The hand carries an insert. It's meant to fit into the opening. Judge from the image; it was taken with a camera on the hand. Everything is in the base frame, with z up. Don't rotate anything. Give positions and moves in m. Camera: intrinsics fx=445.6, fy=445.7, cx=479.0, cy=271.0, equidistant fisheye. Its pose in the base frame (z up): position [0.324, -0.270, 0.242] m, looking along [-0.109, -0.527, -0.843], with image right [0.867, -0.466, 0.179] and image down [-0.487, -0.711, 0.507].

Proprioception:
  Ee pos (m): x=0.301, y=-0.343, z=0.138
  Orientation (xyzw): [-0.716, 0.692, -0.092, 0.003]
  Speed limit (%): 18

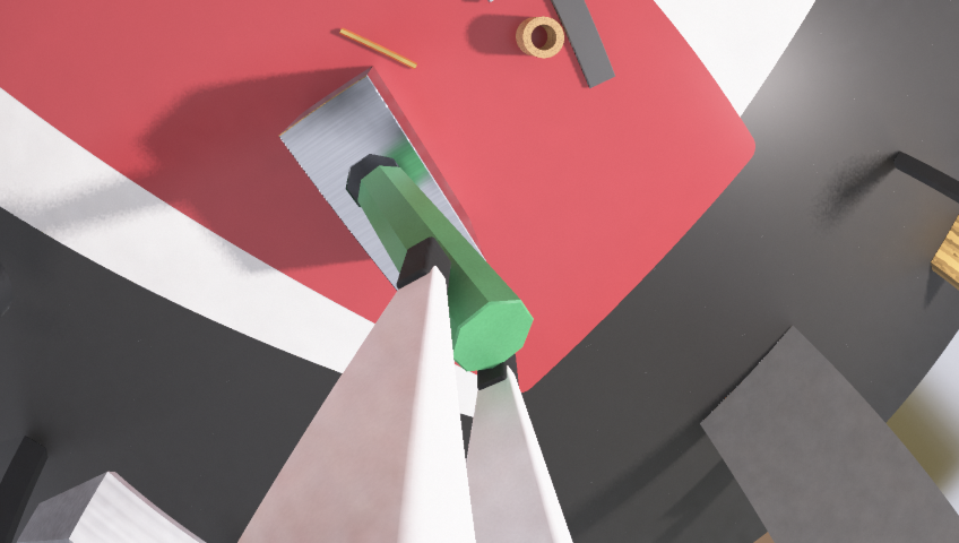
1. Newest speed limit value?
18%

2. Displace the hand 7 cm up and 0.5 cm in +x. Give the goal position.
x=0.306, y=-0.343, z=0.208

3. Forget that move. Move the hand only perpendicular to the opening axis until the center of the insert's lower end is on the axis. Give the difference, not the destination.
x=-0.002, y=0.004, z=0.000
